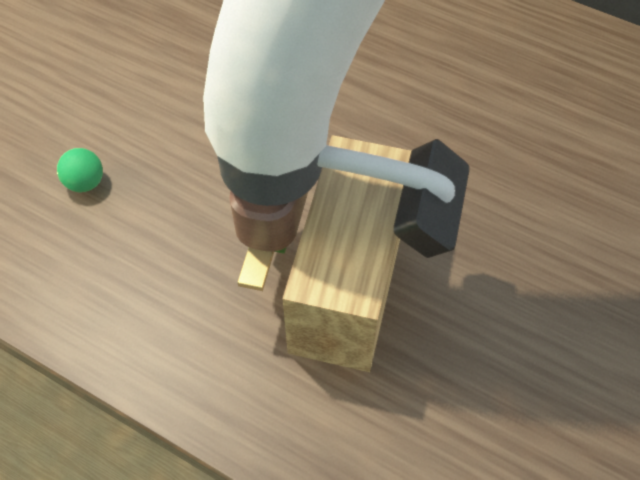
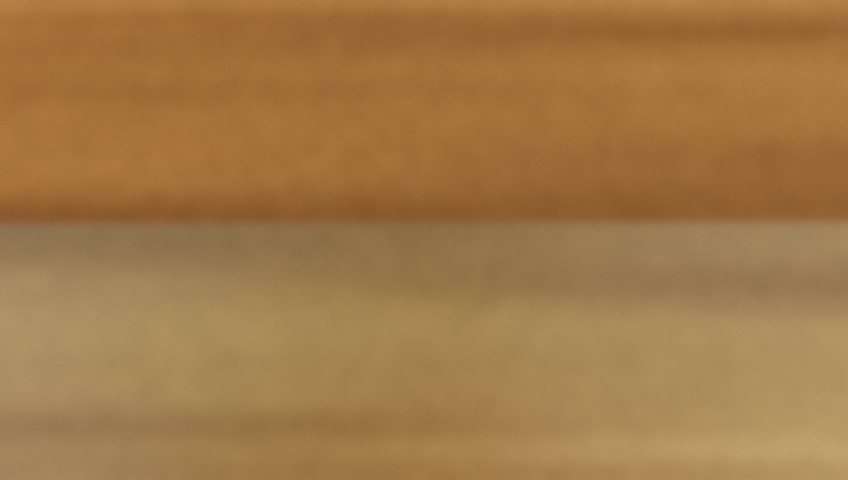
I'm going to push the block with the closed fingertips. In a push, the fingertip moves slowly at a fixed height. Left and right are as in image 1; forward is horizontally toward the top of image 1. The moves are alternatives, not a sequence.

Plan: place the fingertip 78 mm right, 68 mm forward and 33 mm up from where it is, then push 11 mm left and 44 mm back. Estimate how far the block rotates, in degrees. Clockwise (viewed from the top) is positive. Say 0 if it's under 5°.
0

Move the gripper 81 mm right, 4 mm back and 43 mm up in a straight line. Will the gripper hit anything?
Yes.

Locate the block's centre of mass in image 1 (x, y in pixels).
[350, 254]

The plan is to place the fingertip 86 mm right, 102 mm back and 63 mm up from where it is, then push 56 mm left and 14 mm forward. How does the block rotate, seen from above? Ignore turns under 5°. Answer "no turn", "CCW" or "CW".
CW

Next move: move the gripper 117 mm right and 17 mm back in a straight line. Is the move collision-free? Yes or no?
No

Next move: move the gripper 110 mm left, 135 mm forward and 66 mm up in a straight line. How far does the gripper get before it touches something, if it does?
All the way
